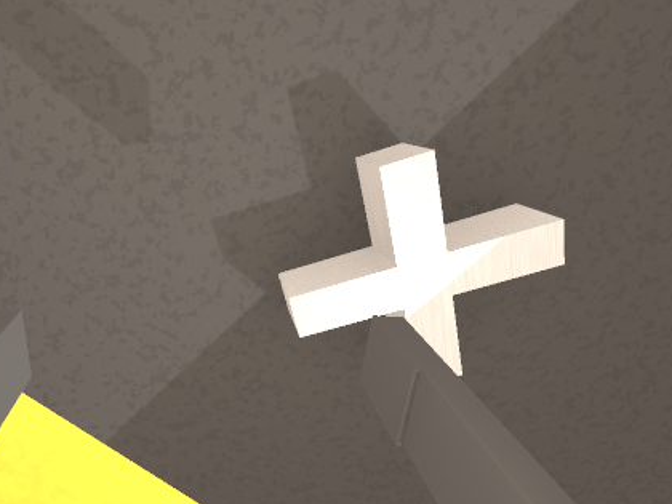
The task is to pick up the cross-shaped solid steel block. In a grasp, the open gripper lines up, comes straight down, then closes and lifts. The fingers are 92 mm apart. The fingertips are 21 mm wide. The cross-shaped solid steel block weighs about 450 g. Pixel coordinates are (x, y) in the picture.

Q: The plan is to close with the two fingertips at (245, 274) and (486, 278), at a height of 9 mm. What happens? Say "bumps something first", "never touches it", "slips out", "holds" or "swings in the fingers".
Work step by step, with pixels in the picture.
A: Way in: a finger hits the cross-shaped solid steel block at (512, 278).
Answer: bumps something first
